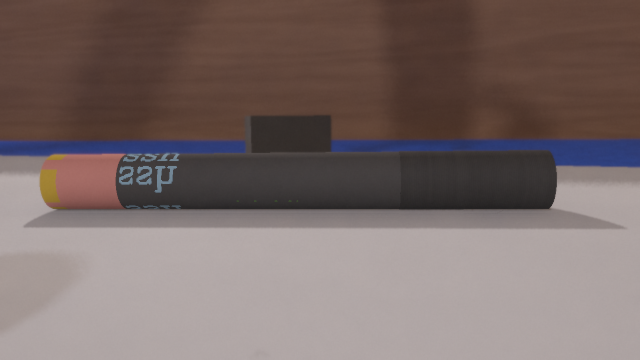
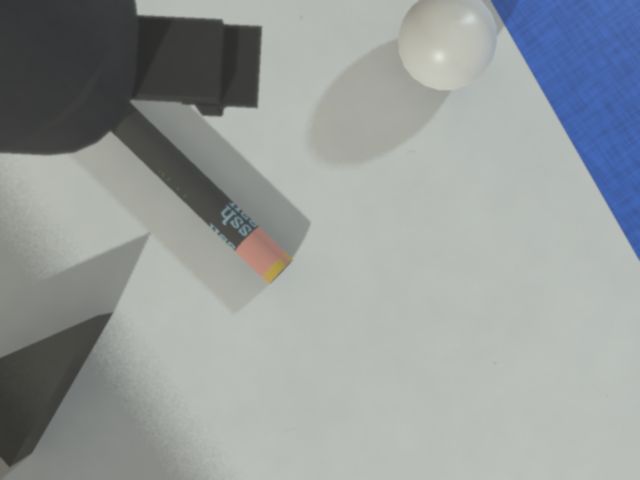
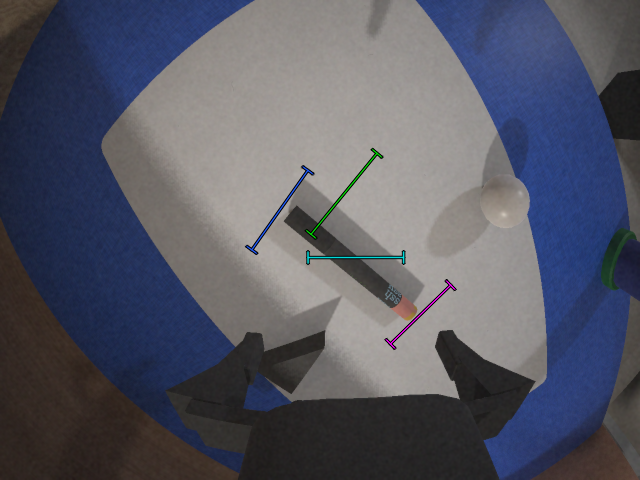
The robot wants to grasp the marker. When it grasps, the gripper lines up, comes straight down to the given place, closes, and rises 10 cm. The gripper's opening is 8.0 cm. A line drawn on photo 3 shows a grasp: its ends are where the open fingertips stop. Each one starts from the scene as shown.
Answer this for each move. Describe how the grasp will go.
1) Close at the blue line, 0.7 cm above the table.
The fingers miss it, and close on air.
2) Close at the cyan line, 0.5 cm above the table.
It's held firmly, and lifts cleanly.
